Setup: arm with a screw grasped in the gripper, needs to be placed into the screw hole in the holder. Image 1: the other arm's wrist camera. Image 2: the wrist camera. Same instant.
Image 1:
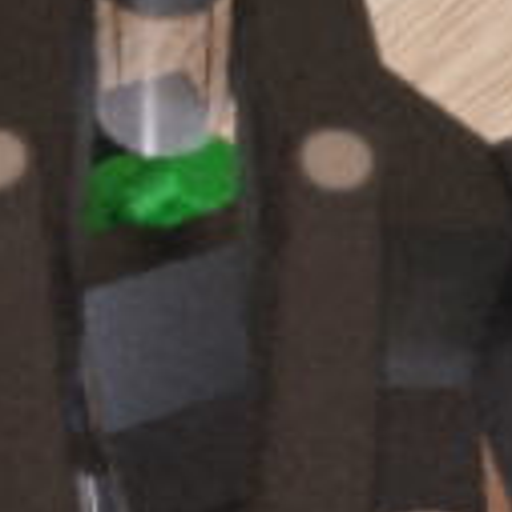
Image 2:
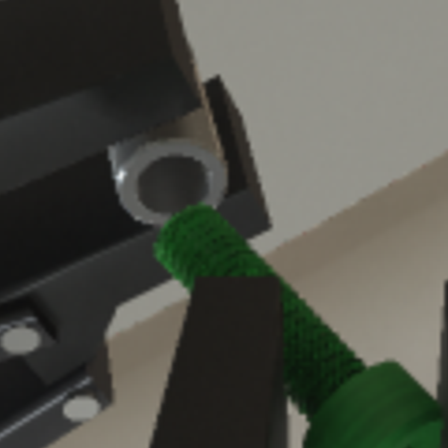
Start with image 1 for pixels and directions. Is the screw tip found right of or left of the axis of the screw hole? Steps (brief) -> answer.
Leading end at [207, 167], screw hole at [163, 101]
Gap along the axis ≈ 13.5 mm
Pushed straight in, it lands at [210, 91]
Its miss has a component of 47.0 px right
Scale that way ≈ 10.67 px/mm
Offset = 47.0 / 10.67 = 4.4 mm
Answer: right
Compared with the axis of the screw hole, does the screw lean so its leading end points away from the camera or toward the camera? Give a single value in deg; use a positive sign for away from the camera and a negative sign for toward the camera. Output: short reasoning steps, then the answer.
Leading end at [207, 167]
30 mm back along its center line: [127, 209]
If it were straight, that would be at [201, 305]
The difference has a component of 79.6 px away from the camera
At about 7.59 px/mm, that's 79.6 / 7.59 = 10.5 mm
Its back end leans asin(10.5 / 30) = 20° that way, so its leading end points toward the camera
Answer: -20
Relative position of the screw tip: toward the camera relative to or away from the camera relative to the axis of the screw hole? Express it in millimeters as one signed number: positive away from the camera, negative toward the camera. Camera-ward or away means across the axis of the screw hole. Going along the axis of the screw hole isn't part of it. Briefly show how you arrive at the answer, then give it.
Image 1: leading end at [207, 167], screw hole at [163, 101]
Image 2: leading end at [184, 232], screw hole at [173, 185]
Let g be the gap along the axis, d the offset away from image 1's camera, and s the offset to the right in image 1
s ≈ 4.4 mm
In image 1 it looks 6.7 mm out along the axis: 0.57 g - 0.82 d + 0.02 s = 6.7
In image 2 it looks 0.0 mm across the axis (right is positive): 0.96 d - 0.29 s = 0.0
Solving: g = 13.5 mm, d = 1.3 mm
Answer: 1.3
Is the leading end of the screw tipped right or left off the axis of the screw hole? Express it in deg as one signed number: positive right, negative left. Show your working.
Leading end at [207, 167]
30 mm back along its center line: [127, 209]
If it were straight, that would be at [201, 305]
The difference has a component of 77.1 px left
At about 8.43 px/mm, that's 77.1 / 8.43 = 9.1 mm
Its back end leans asin(9.1 / 30) = 18° that way, so its leading end points right
Answer: 18
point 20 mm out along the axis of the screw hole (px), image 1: [163, 211]
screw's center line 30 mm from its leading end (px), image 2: [371, 428]
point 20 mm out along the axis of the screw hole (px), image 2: [202, 306]
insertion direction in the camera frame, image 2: [-0.26, -0.68, 0.68]
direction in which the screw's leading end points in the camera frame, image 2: [-0.65, -0.64, 0.40]
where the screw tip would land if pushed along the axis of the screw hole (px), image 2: [165, 153]
